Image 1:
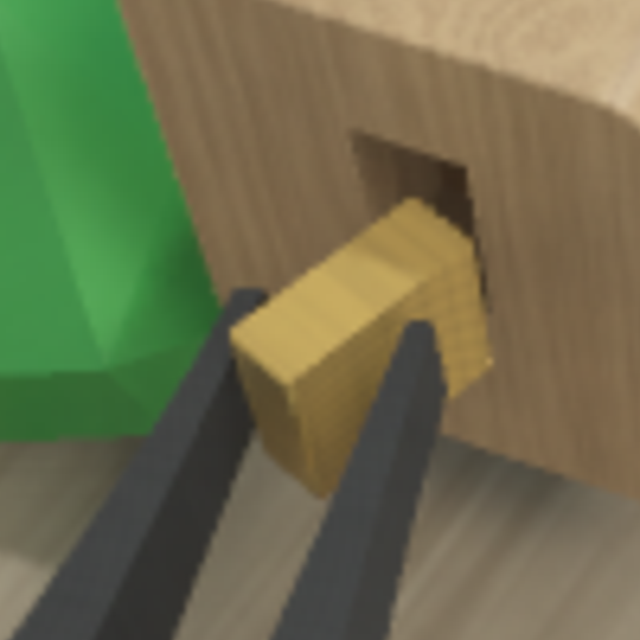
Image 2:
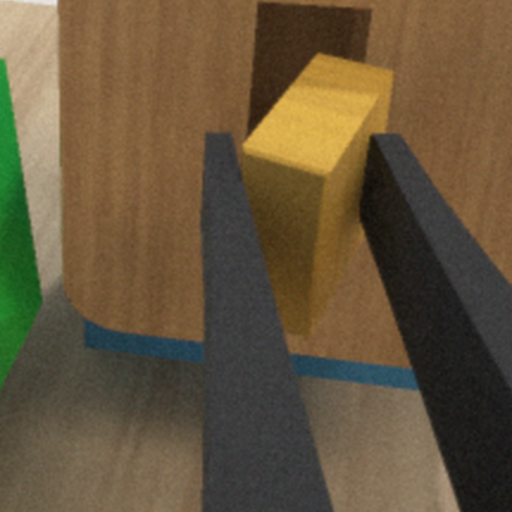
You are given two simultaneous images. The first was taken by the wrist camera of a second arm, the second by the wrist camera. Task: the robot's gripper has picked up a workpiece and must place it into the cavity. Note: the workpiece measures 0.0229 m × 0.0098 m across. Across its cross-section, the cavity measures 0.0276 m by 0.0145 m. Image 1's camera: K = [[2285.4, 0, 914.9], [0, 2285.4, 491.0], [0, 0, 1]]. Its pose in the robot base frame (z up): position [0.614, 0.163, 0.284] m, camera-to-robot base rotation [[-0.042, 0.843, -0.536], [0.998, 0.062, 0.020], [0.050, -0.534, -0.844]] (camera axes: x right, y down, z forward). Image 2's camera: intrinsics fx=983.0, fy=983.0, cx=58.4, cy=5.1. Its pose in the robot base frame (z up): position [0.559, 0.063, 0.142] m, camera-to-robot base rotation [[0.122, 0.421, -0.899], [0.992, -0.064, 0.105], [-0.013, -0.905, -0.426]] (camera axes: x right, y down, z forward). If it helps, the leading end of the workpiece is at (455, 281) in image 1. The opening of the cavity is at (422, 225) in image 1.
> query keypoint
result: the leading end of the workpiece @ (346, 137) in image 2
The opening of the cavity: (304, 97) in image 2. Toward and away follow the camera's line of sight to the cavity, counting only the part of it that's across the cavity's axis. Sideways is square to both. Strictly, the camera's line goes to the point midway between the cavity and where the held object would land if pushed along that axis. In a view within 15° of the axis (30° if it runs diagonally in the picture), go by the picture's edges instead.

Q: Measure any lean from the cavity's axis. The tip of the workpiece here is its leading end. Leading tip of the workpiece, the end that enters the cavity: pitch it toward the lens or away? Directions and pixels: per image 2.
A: Toward the lens
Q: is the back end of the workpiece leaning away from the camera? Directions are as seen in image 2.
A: no
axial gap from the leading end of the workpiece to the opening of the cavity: 4 mm
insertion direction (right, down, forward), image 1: [0.34, -0.78, 0.52]
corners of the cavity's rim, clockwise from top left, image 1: (347, 127), (465, 165), (492, 315), (383, 279)
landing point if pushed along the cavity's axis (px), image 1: (470, 258)
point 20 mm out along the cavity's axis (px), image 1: (341, 355)
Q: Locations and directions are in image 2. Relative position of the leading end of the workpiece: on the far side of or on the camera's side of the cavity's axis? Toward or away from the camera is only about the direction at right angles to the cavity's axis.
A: far side
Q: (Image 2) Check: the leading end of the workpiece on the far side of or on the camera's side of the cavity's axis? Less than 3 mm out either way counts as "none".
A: far side
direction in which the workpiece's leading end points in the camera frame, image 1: [0.65, -0.61, 0.45]
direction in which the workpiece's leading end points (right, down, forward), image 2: [0.52, -0.35, 0.78]
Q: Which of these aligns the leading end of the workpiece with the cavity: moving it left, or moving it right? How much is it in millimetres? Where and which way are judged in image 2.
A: 5 mm left
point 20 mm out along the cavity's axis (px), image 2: (310, 182)
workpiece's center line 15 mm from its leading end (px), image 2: (310, 193)
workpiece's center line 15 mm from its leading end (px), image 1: (357, 357)
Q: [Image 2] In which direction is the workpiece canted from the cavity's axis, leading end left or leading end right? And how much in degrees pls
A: 20 degrees right
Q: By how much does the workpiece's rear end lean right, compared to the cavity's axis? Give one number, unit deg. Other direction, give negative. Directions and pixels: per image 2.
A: -20
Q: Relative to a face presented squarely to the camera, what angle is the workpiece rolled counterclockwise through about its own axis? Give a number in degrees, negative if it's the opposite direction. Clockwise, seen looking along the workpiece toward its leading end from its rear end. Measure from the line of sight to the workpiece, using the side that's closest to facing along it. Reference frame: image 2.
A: +21
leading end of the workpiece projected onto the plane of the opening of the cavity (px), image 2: (344, 122)
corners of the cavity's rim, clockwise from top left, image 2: (257, 1), (372, 8), (348, 186), (243, 176)
